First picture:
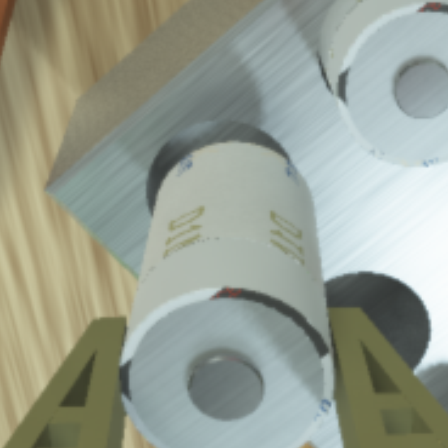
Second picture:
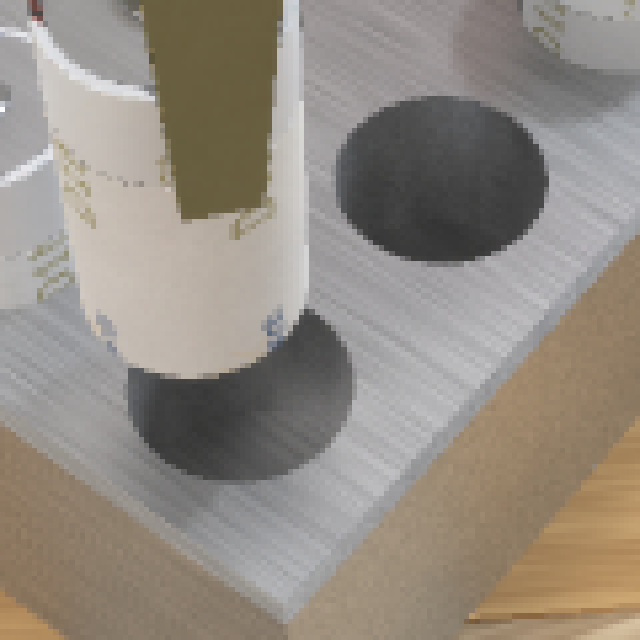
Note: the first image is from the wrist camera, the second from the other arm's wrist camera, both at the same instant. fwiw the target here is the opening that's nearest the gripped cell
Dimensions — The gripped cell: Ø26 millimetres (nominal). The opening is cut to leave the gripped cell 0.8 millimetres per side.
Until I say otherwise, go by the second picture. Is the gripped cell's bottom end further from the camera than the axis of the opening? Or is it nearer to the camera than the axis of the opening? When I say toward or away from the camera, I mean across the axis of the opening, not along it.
further
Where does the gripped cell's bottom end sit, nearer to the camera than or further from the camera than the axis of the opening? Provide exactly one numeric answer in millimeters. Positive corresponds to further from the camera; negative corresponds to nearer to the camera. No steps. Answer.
2
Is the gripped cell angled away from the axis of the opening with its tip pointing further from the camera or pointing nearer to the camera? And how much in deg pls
further, 2.4 degrees
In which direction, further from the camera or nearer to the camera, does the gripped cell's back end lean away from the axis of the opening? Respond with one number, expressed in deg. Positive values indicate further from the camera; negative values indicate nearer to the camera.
-2.4
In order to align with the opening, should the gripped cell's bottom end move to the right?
yes
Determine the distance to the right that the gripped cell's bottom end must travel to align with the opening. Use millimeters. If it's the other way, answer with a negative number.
4
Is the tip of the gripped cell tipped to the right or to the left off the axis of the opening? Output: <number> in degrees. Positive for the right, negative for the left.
-0.1
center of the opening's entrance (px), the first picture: [222, 192]
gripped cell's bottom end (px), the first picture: [234, 216]
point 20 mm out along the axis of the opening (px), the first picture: [223, 238]
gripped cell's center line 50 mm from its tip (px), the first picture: [226, 384]
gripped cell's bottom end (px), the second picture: [194, 281]
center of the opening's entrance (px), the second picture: [240, 384]
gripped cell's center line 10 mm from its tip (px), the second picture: [188, 231]
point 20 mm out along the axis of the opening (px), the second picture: [230, 286]
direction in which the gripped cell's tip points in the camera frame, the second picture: [0.01, 0.54, 0.84]
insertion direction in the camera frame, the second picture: [0.02, 0.58, 0.82]
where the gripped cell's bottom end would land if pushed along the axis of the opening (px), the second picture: [205, 377]
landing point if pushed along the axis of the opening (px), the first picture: [232, 172]
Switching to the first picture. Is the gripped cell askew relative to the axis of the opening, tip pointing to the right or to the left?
right
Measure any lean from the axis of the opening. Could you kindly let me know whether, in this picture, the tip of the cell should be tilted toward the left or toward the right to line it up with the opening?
The tip should be tilted toward the left.
